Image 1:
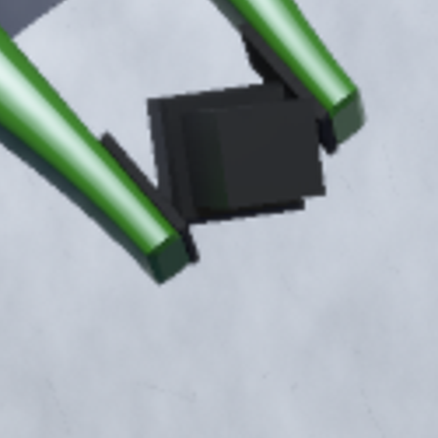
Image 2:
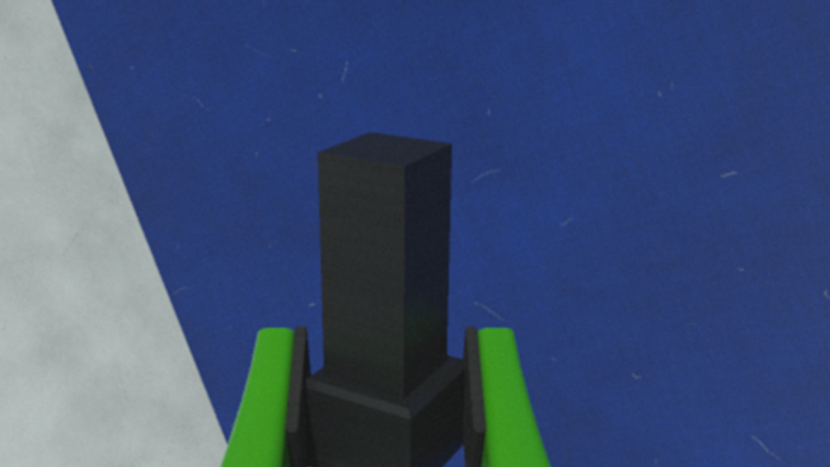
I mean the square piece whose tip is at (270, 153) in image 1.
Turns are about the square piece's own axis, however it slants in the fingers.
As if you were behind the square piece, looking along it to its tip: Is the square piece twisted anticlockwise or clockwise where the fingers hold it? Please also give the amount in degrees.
30° anticlockwise

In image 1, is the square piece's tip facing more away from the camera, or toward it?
Toward

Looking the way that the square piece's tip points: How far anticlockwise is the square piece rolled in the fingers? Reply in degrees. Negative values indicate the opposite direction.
30
